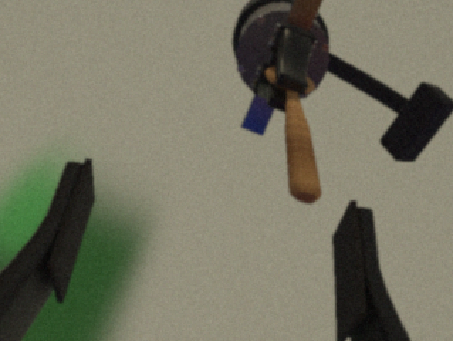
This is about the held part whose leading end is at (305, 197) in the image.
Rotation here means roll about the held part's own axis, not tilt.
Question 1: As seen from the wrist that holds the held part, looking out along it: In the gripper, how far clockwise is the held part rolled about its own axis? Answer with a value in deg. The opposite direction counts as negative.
+8
